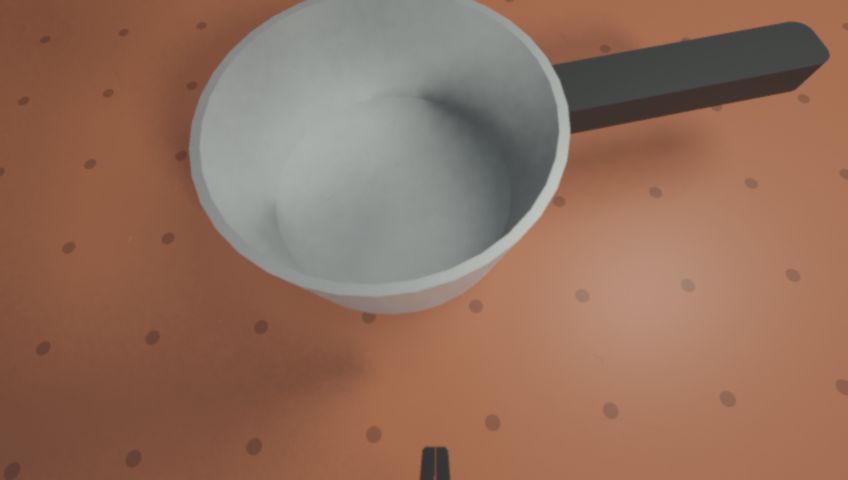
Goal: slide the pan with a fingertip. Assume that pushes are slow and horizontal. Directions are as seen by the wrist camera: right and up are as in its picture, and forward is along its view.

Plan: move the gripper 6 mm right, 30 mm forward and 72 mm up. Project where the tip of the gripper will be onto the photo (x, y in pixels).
(450, 215)

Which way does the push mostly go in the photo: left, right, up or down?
up

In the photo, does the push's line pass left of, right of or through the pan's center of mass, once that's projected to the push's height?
Right of it

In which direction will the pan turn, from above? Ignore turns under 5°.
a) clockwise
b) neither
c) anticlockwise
c
